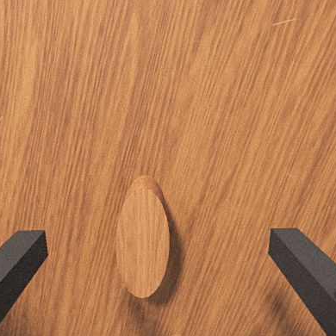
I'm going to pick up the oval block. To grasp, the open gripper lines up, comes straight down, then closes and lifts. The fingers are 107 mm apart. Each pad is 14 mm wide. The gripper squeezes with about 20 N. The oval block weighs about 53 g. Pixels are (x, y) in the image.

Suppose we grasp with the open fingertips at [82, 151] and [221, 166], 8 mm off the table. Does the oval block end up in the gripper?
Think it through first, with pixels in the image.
Way in: clear.
Between the pads: nothing. They close 9 mm to the side of it.
Answer: No.
